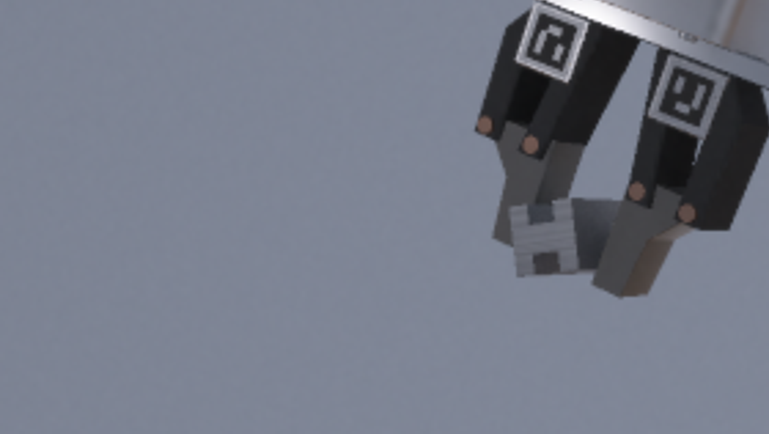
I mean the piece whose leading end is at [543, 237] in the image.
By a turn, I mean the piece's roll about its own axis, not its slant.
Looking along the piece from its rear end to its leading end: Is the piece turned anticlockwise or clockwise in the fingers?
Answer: Clockwise

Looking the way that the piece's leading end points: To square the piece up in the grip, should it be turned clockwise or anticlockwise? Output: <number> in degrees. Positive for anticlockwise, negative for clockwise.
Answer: 29

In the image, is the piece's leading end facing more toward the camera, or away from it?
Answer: Toward

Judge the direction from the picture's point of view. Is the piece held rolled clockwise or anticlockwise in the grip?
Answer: Anticlockwise

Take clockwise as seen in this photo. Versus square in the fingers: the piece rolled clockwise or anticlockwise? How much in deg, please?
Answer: Anticlockwise, 29 deg
